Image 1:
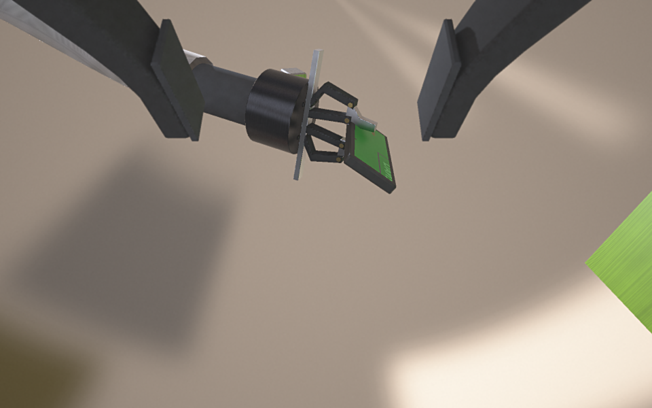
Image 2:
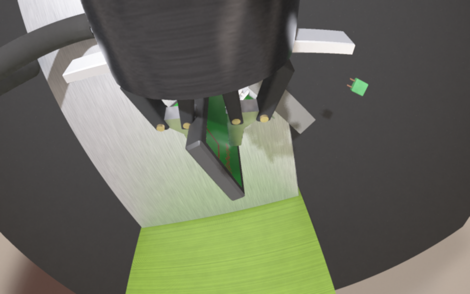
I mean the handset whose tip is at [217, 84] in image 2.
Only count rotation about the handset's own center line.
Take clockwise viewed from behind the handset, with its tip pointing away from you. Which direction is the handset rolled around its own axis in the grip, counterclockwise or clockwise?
Counterclockwise
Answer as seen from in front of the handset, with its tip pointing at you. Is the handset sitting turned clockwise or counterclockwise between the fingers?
Clockwise
